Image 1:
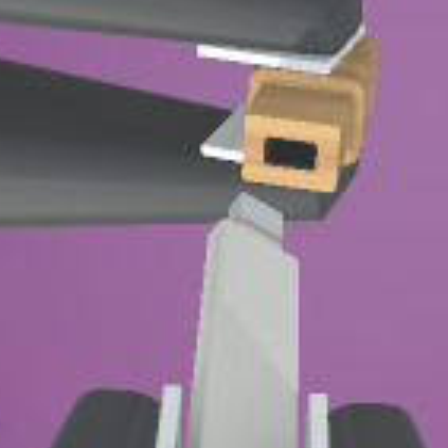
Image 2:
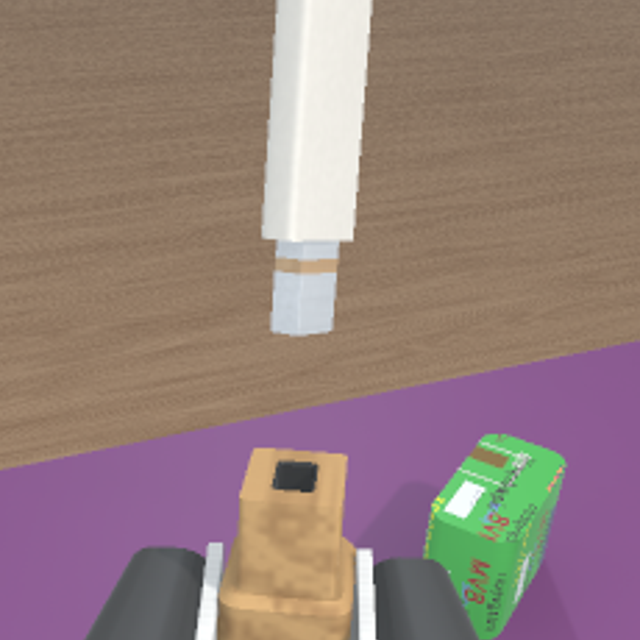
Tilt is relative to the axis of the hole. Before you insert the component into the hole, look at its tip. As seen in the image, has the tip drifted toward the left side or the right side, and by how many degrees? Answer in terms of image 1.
The left side, 10 degrees

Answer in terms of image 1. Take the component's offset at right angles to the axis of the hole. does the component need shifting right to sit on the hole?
yes

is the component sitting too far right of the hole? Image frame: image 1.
no

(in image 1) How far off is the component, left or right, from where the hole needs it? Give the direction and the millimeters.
1.3 mm left

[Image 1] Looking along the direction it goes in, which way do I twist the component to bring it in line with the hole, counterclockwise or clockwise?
Twist it 30° counterclockwise.

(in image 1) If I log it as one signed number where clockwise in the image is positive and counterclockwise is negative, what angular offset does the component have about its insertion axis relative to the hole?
30°

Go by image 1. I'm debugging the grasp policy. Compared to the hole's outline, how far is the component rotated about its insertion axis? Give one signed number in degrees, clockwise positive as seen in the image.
30°
